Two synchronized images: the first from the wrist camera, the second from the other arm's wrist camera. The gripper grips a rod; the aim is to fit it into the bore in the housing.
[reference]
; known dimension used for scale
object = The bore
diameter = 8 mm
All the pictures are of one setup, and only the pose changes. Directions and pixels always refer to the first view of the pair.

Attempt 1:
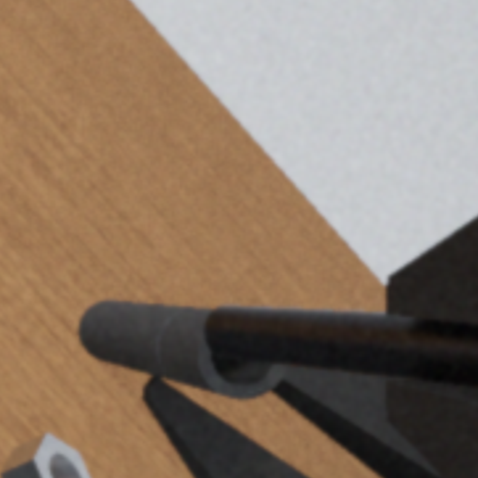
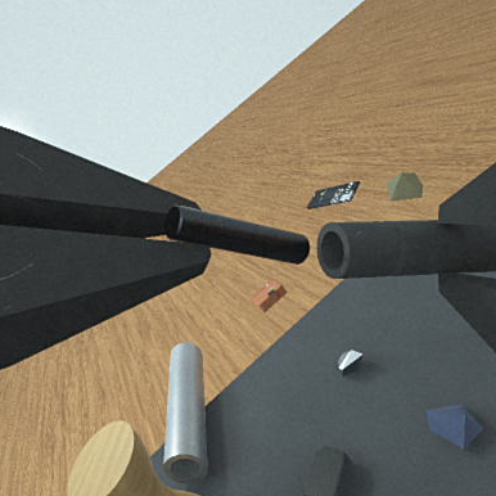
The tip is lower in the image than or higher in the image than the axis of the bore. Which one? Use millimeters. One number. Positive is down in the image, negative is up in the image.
-3
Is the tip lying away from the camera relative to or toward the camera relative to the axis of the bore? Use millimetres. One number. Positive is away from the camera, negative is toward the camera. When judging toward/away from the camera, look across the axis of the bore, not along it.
-5
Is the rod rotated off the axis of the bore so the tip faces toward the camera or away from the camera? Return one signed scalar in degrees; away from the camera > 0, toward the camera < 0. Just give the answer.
-20.0
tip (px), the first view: [222, 331]
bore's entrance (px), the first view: [242, 355]

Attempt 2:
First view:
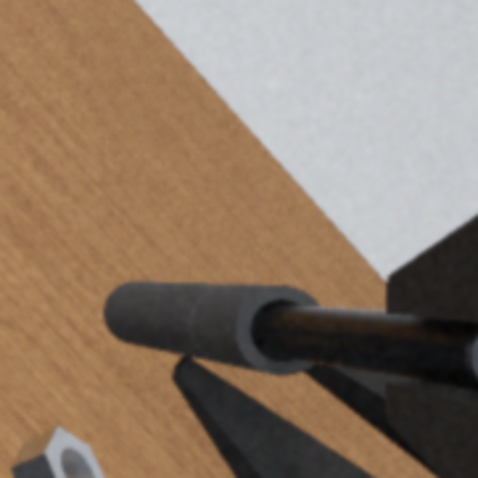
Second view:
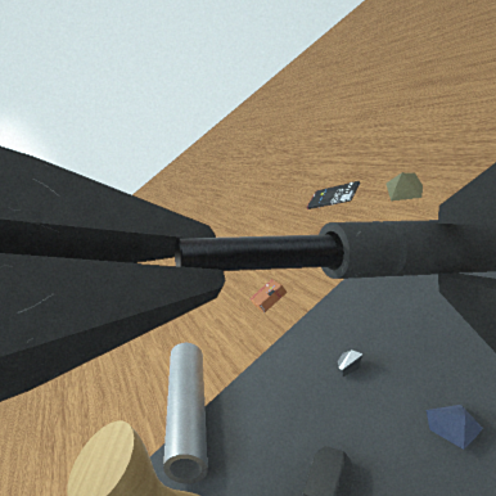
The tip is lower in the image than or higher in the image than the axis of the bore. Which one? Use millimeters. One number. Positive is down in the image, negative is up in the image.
0
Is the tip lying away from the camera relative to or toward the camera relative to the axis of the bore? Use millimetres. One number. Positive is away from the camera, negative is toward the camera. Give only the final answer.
0
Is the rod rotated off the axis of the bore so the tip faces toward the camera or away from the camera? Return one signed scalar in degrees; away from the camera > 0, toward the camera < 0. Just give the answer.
0.0
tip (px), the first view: [285, 330]
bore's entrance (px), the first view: [282, 330]

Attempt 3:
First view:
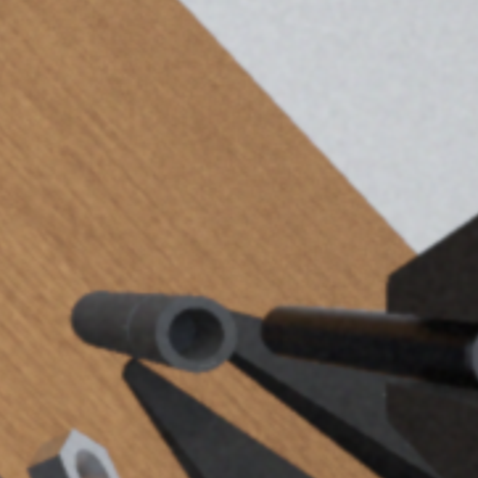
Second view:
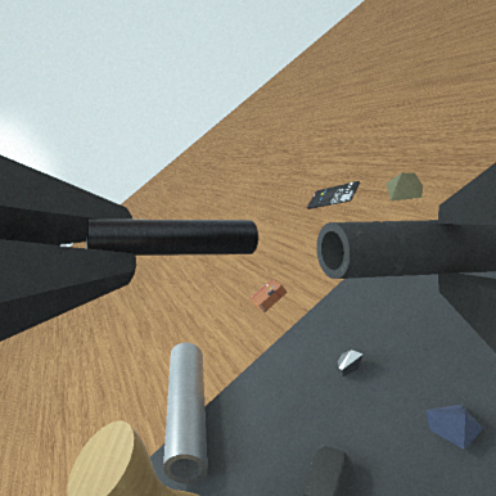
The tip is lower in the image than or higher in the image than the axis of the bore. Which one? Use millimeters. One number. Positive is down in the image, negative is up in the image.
-2
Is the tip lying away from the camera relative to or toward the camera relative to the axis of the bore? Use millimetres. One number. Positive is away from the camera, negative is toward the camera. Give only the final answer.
3
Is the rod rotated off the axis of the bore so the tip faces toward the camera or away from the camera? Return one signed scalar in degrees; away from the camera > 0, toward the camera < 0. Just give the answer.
-3.0
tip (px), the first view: [285, 330]
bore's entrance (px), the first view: [196, 334]
